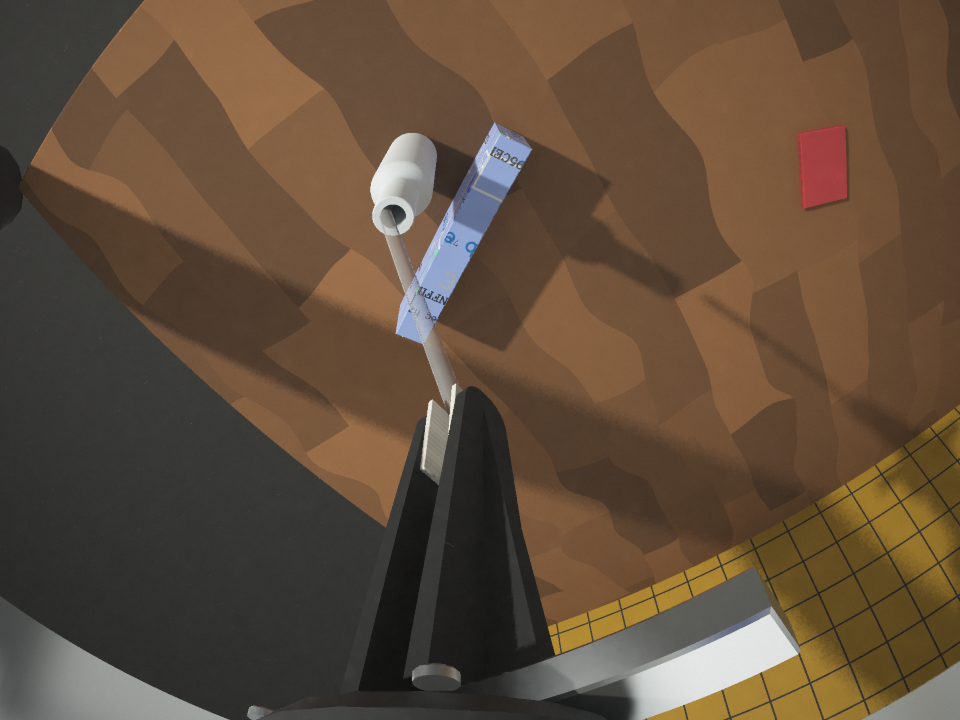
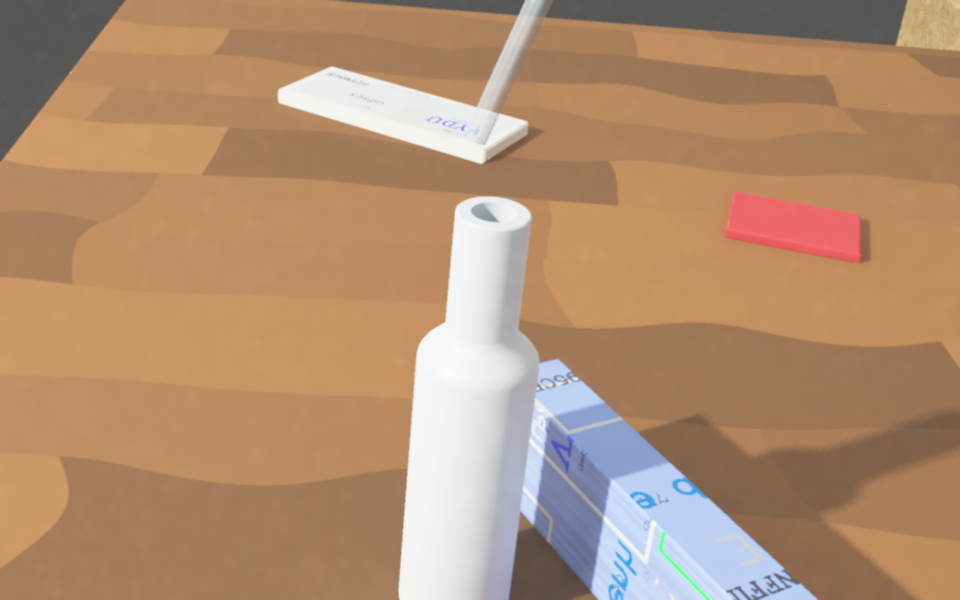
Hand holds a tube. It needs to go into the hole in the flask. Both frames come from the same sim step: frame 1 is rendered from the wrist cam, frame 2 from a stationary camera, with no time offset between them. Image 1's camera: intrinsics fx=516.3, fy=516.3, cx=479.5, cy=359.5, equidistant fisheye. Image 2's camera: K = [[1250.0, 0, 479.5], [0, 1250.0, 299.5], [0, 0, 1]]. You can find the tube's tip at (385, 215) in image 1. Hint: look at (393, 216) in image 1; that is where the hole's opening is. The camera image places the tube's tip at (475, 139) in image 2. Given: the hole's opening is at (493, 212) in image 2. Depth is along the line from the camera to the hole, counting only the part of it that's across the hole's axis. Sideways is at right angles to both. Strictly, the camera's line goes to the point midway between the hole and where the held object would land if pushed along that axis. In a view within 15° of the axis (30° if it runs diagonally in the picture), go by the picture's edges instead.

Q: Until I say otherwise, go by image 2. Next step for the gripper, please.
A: Tilt the tube's back end 19° left and 7° closer to the camera, pivoting on its leading end. Move the tube 6.0 mm right and 2.5 mm closer to the camera. Then guide it straight in.
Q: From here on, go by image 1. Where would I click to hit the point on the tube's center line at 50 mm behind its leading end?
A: (414, 294)
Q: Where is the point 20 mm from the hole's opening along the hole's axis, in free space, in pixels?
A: (388, 233)
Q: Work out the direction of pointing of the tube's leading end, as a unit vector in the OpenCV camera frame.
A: [-0.32, -0.71, 0.63]
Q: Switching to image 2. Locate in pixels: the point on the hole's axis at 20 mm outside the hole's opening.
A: (502, 132)
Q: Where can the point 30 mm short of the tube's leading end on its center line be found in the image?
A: (530, 19)
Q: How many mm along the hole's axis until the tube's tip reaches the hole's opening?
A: 16.7 mm
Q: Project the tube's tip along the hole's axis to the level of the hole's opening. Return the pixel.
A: (468, 205)
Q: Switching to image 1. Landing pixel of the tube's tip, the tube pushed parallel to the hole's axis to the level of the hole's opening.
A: (389, 202)
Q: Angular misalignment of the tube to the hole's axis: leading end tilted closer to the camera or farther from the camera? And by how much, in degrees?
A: closer, 6°
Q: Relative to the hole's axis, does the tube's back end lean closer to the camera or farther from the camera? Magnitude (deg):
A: farther, 6°
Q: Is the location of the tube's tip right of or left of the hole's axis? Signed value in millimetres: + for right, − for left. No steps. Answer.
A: -3.2
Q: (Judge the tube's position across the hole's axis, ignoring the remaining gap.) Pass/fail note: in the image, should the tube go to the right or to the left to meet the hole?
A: To the right
